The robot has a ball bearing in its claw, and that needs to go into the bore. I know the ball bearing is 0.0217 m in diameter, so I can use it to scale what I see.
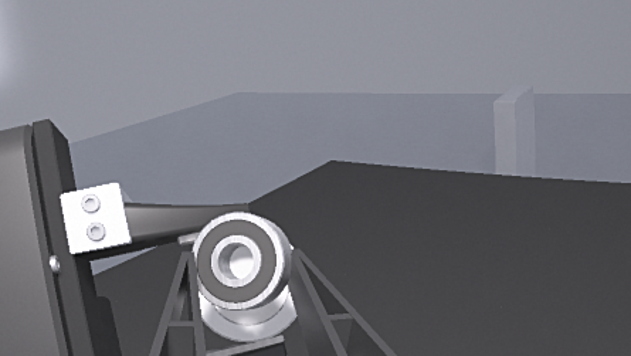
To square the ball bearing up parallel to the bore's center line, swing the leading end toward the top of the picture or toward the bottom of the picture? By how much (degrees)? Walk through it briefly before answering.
Leading end at (246, 262)
10 mm back along its center line: (231, 260)
If it were straight, that would be at (246, 260)
The difference has a component of 0.7 px toward the top of the picture
At about 4.66 px/mm, that's 0.7 / 4.66 = 0.2 mm
Its rear end leans asin(0.2 / 10) = 1° that way, so its leading end points toward the bottom of the picture
So: 1 deg up
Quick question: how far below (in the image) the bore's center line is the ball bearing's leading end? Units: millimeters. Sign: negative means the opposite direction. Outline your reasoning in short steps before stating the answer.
Leading end at (246, 262), bore at (248, 285)
Gap along the axis ≈ 24.0 mm
Pushed straight in, it lands at (247, 266)
Its miss has a component of 19.1 px toward the top of the picture
Scale that way ≈ 3.67 px/mm
Offset = 19.1 / 3.67 = 5.2 mm
So: -5.2
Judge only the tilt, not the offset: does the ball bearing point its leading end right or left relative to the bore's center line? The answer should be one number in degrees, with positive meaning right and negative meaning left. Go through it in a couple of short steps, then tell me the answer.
Leading end at (246, 262)
10 mm back along its center line: (231, 260)
If it were straight, that would be at (246, 260)
The difference has a component of 14.8 px left
At about 4.73 px/mm, that's 14.8 / 4.73 = 3.1 mm
Its rear end leans asin(3.1 / 10) = 18° that way, so its leading end points right
So: 18
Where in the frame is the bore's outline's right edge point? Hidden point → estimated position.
(289, 283)
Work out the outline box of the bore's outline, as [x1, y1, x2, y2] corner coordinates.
[207, 244, 289, 325]
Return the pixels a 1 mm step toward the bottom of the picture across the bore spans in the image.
3.7
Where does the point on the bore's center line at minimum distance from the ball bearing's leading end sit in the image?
(247, 285)
